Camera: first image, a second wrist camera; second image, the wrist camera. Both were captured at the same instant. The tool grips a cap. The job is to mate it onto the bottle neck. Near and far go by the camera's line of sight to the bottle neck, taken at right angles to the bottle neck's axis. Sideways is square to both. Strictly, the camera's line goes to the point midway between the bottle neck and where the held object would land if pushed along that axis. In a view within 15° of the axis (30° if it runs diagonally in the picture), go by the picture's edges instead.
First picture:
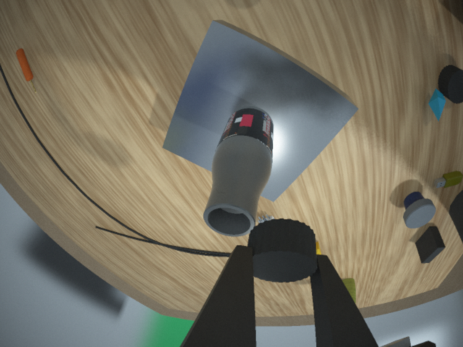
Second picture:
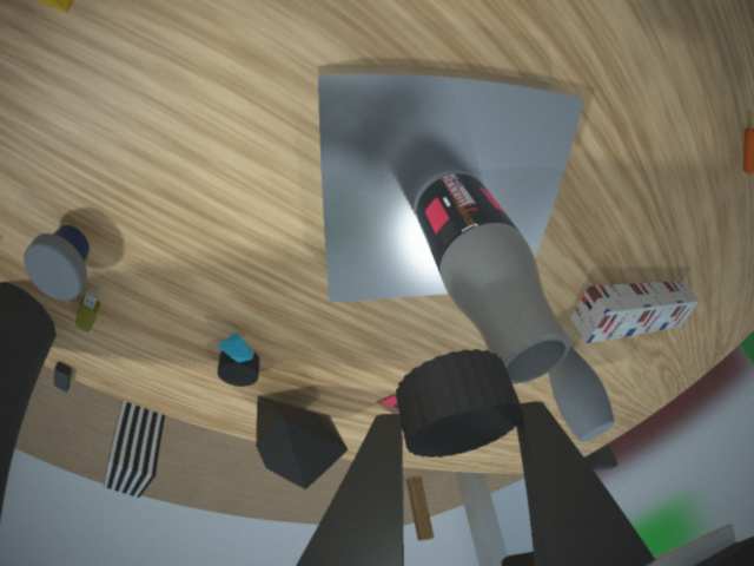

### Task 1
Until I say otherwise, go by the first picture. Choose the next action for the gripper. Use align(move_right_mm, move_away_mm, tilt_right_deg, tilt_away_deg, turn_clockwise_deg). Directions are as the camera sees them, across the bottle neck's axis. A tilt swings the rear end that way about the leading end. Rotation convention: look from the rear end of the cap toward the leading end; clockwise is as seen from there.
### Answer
align(-23.8, -7.5, 0, 0, 0)
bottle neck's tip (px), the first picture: [228, 222]
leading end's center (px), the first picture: [282, 239]
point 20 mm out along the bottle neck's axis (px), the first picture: [218, 264]
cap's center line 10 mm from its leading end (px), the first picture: [281, 258]
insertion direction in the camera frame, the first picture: [0.18, -0.64, 0.75]
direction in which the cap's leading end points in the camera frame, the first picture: [0.18, -0.64, 0.75]
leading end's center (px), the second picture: [451, 383]
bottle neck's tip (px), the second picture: [536, 361]
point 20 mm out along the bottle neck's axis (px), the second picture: [564, 423]
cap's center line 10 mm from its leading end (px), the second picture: [461, 416]
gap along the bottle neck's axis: 0.2 mm
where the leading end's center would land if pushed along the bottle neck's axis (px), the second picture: [450, 383]
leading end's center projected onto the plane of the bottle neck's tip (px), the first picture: [282, 238]
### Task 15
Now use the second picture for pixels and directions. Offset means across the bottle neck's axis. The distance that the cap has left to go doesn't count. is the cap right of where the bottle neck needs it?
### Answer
no
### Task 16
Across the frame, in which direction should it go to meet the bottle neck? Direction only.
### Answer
right
